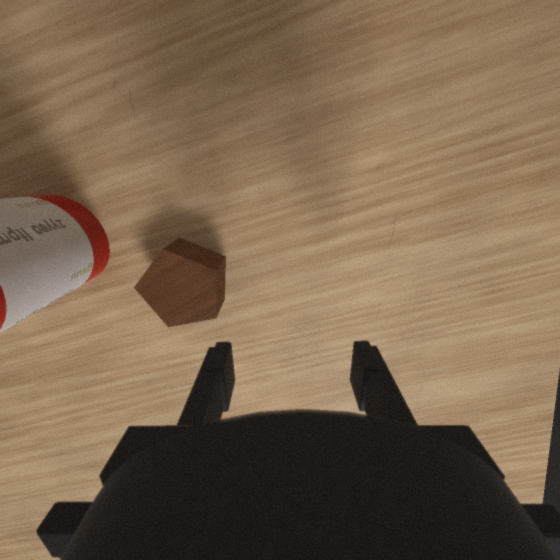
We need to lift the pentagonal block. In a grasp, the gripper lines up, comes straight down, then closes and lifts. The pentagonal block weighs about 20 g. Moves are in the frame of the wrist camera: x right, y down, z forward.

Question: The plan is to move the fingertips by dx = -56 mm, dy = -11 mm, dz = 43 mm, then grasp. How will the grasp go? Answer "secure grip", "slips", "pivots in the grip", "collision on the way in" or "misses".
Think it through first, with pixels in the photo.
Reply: Open fingertips: [149, 319] and [233, 318]
Their height above the table: 18 mm
Way in: clear.
The fingers overlap it by 6 mm from their tips.
Width at the pads: 34 mm
Once gripped, the pads press on it about 20° from head-on.
Weight: about 20 g
Center of mass: [187, 283], 17 mm horizontally from the middle of where it's gripped
The pads can hold that.
Answer: secure grip

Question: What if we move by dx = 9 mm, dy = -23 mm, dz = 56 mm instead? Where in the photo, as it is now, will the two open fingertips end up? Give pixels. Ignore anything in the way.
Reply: [264, 297] and [342, 296]

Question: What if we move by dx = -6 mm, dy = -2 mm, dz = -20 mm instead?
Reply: [206, 372] and [349, 372]

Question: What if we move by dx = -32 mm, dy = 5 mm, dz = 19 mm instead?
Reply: [175, 360] and [275, 359]
